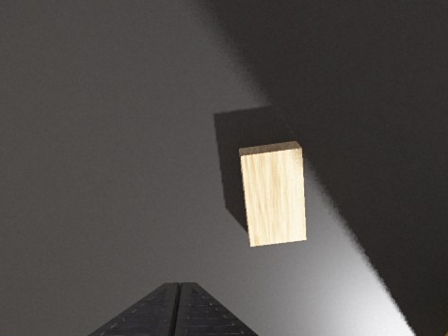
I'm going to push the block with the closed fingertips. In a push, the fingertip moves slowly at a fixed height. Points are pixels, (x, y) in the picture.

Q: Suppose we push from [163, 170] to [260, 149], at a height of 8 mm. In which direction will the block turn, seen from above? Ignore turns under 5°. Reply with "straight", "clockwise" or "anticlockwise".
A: clockwise
